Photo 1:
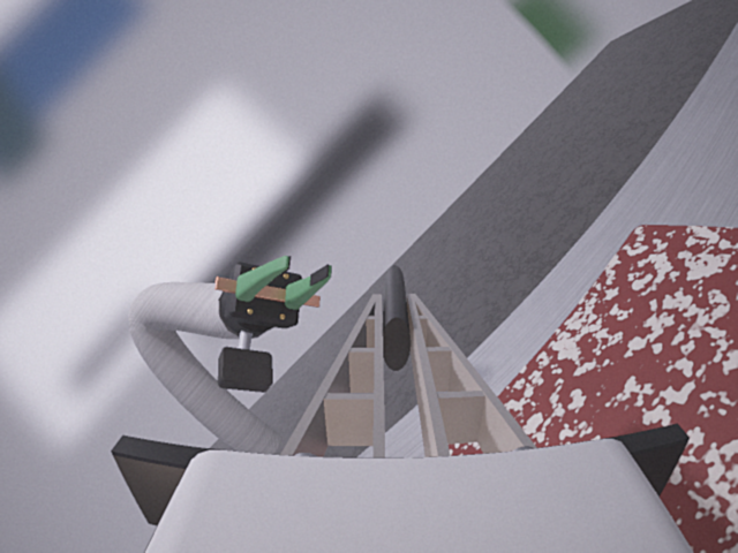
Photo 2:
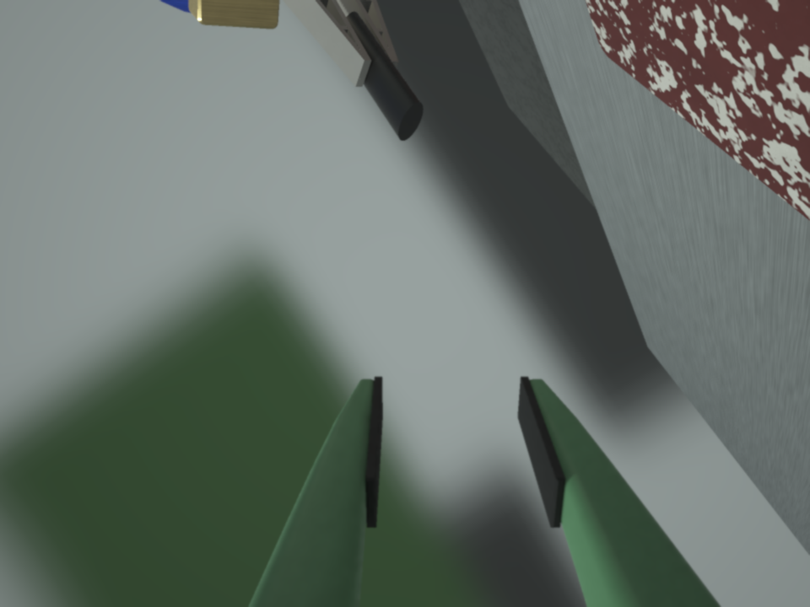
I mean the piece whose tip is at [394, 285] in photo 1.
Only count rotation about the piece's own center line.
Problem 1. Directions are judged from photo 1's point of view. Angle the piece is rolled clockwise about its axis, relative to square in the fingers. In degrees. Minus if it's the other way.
0
